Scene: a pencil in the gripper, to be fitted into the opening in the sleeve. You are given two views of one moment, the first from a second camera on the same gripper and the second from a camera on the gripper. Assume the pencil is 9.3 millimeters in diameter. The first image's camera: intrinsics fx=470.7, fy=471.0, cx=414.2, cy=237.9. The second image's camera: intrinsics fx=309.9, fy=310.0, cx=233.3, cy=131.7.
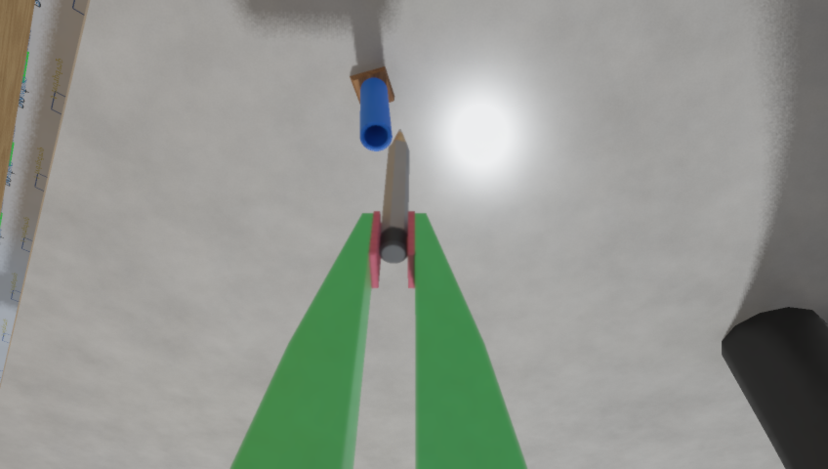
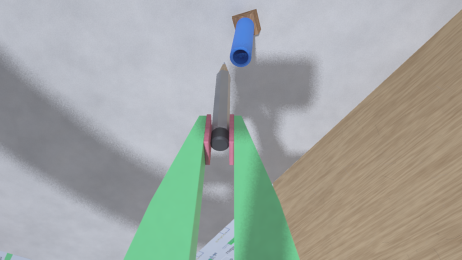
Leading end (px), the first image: (400,129)
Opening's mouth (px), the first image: (376,136)
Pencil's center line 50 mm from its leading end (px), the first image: (397,188)
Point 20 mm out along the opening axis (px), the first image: (377,157)
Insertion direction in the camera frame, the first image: [-0.08, -0.61, 0.79]
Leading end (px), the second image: (224,62)
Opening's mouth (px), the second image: (240,57)
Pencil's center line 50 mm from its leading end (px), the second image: (222,101)
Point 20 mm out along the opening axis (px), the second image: (238,71)
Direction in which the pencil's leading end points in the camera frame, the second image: [0.00, -0.62, 0.79]
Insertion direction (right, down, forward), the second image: [0.08, -0.63, 0.77]
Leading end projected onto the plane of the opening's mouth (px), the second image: (224,61)
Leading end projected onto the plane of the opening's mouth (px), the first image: (400,128)

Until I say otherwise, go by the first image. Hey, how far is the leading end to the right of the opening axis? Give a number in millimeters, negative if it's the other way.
11.4

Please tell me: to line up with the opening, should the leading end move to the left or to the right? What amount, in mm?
Left, 11.4 mm

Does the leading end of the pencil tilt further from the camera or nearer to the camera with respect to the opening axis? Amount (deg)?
Nearer, 0.4°

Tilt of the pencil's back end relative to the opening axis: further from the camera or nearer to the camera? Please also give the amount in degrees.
Further, 0.4°

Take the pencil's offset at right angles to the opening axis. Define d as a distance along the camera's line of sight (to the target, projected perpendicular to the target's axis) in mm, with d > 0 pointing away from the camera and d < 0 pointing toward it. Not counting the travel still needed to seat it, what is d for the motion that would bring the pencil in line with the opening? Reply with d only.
3.2

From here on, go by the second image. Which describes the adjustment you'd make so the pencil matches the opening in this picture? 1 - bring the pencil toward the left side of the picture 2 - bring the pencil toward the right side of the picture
2

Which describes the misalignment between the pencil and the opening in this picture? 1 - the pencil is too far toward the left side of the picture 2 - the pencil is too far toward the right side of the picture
1
